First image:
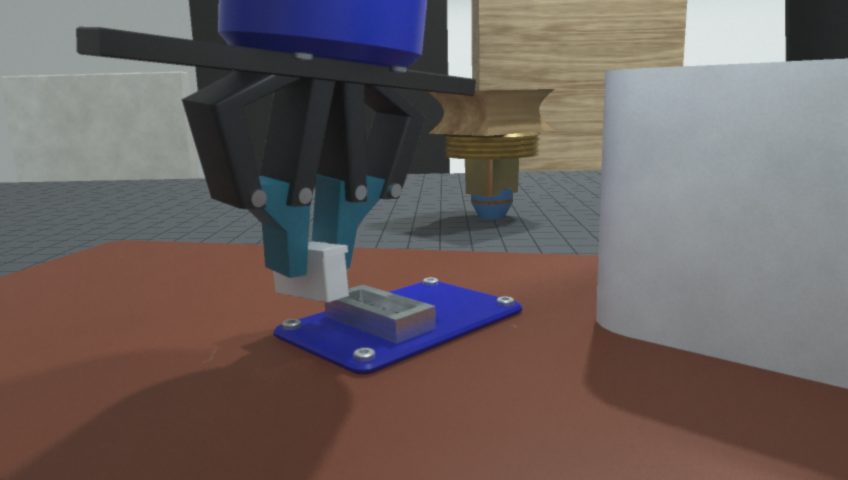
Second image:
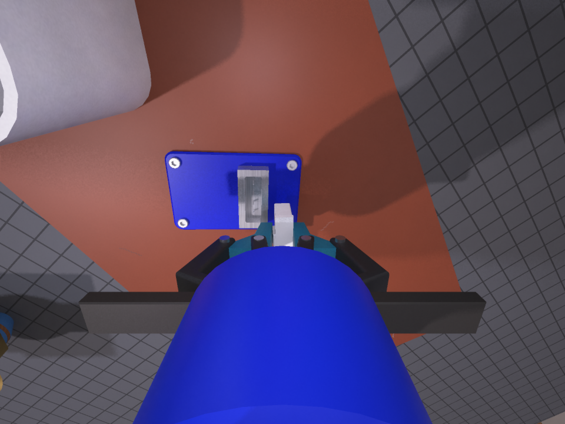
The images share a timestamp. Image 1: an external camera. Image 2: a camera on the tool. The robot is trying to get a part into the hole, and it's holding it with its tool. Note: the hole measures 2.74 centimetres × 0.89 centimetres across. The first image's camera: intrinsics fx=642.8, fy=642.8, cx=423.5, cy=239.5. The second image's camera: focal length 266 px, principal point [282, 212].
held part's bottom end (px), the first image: [311, 294]
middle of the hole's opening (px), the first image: [377, 300]
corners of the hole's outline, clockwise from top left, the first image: [339, 295], [361, 289], [418, 306], [396, 313]
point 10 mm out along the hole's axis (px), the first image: [376, 270]
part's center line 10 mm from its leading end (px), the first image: [307, 263]
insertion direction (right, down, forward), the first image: [0.02, 0.98, 0.22]
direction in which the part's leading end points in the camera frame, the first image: [0.08, 0.98, 0.16]
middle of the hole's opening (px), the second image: [253, 200]
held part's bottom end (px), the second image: [281, 223]
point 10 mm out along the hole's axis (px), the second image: [253, 208]
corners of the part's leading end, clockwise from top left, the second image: [274, 203], [289, 202], [289, 242], [274, 243]
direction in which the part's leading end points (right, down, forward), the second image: [-0.08, -0.52, 0.85]
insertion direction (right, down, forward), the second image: [-0.08, -0.45, 0.89]
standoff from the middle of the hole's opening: 3.2 mm
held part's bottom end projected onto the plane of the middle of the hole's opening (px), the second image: [281, 221]
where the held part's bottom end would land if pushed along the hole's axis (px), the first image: [311, 304]

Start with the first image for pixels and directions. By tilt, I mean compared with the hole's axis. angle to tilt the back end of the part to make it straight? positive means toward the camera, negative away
+3.7°

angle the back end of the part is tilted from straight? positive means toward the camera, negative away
-3.7°

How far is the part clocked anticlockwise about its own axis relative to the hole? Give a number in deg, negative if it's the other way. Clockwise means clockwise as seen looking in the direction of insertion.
3.0

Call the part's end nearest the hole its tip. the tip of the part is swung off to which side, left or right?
right

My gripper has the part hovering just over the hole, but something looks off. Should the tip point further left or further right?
Further left.

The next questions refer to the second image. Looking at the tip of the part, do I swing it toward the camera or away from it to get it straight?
Away

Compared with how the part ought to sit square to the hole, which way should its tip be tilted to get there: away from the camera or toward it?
Away from the camera
